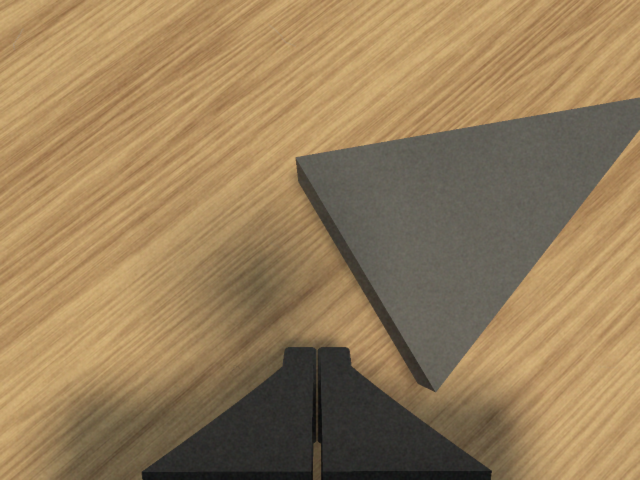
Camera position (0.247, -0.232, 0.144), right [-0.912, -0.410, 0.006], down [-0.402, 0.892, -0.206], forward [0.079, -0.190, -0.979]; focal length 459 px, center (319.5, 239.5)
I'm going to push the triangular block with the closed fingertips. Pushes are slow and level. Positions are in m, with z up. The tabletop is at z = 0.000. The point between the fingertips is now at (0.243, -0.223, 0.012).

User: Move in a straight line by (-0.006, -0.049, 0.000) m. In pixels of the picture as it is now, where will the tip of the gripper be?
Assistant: (404, 228)

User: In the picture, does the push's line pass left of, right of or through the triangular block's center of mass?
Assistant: Left of it

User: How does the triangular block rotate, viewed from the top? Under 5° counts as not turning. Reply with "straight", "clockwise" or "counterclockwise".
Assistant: clockwise

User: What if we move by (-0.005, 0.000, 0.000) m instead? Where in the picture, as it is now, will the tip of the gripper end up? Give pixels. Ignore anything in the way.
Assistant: (333, 384)

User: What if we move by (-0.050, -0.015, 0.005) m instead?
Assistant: (512, 405)

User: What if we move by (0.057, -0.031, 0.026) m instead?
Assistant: (154, 164)
